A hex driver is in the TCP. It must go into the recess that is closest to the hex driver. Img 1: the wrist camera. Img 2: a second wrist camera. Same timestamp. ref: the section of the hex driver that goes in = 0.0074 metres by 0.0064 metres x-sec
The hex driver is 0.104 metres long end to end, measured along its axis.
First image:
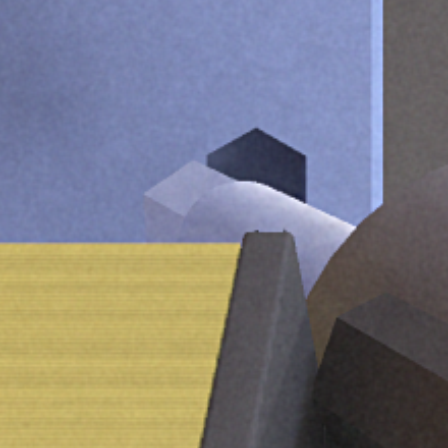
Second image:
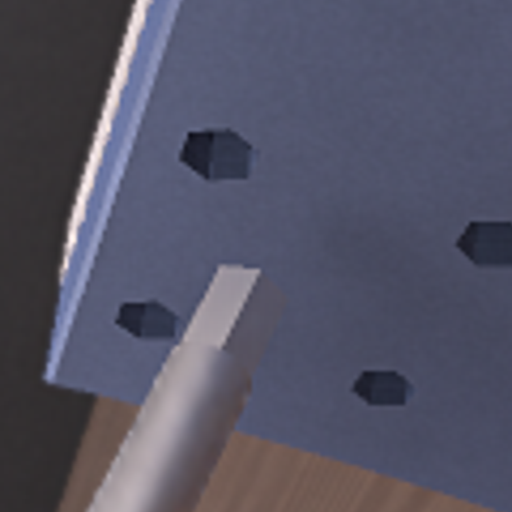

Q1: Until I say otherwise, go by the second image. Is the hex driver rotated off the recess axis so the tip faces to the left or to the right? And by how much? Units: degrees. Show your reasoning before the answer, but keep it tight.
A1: Tip at [250, 290]
20 mm back along its center line: [165, 463]
If it were straight, that would be at [230, 486]
The difference has a component of 66.6 px to the left
At about 12.65 px/mm, that's 66.6 / 12.65 = 5.3 mm
Its rear end leans asin(5.3 / 20) = 15° that way, so its tip points to the right
So: right, 15°
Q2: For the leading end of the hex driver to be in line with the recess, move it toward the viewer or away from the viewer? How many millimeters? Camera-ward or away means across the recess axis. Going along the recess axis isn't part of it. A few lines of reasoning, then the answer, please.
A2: Tip at [250, 290], recess at [219, 155]
Gap along the axis ≈ 14.8 mm
Pushed straight in, it lands at [261, 169]
Its miss has a component of 7.7 px away from the viewer
Scale that way ≈ 7.25 px/mm
Offset = 7.7 / 7.25 = 1.1 mm
So: toward, 1.1 mm
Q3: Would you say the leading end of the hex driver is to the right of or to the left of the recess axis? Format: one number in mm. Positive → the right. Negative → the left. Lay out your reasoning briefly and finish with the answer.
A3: Tip at [250, 290], recess at [219, 155]
Gap along the axis ≈ 14.8 mm
Pushed straight in, it lands at [261, 169]
Its miss has a component of 43.5 px to the right
Scale that way ≈ 11.0 px/mm
Offset = 43.5 / 11.0 = 4.0 mm
So: 4.0
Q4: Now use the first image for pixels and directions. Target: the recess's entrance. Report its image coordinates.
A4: [256, 183]
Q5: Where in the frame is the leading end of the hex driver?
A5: [194, 218]
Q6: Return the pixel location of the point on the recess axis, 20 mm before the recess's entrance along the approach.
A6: [264, 236]
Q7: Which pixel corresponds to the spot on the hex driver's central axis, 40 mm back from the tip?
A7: [422, 344]
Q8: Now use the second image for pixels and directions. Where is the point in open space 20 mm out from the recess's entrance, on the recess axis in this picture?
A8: [200, 323]
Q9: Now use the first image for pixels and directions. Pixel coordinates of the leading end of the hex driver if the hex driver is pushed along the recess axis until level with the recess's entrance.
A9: [195, 180]
